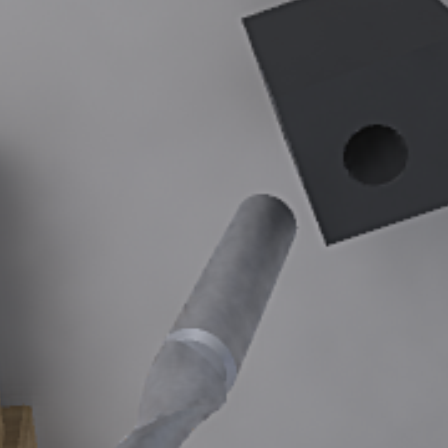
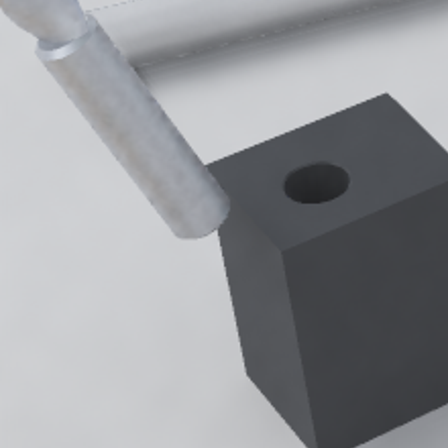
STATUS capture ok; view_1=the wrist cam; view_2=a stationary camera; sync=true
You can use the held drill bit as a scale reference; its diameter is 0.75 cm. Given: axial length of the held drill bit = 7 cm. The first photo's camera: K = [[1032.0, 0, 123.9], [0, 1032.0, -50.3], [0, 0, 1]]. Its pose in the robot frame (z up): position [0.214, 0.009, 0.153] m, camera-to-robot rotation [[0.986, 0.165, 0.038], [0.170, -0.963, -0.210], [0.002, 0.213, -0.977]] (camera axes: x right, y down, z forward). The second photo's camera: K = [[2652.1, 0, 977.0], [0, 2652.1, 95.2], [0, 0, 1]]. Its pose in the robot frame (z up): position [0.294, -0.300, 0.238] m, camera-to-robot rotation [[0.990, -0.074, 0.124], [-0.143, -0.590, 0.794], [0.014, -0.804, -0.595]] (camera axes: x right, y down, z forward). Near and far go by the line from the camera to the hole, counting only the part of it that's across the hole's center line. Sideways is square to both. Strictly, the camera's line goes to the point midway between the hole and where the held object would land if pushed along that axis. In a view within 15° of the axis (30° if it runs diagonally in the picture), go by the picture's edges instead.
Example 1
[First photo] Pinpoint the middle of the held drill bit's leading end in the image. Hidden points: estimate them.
(267, 220)

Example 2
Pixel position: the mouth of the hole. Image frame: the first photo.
(376, 155)

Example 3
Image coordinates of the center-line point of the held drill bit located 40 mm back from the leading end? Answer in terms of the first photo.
(167, 426)

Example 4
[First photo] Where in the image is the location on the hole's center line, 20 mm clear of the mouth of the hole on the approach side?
(422, 234)

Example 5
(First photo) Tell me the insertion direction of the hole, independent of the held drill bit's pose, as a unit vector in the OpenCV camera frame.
[0.00, -0.21, 0.98]

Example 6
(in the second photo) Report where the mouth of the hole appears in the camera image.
(317, 182)

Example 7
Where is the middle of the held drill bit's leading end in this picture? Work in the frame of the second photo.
(204, 220)

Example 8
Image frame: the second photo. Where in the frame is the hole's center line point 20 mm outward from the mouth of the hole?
(294, 49)

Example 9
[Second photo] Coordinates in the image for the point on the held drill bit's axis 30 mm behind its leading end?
(69, 40)

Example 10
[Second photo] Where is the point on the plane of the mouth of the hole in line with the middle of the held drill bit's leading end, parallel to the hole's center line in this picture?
(208, 238)

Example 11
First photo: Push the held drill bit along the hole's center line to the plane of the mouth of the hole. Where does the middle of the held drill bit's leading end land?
(264, 209)

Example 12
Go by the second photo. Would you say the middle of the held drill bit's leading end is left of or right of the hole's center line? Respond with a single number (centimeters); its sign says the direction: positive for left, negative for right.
+1.4

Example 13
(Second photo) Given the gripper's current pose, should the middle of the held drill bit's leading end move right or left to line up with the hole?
Right

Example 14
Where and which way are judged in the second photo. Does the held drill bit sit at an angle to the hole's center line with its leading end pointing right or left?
Right

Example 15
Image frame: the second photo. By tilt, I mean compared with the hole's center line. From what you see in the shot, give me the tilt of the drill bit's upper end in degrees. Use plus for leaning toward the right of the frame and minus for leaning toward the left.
-20°

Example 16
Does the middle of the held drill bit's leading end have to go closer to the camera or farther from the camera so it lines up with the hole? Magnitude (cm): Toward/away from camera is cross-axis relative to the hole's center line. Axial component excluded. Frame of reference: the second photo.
Farther, 0.7 cm
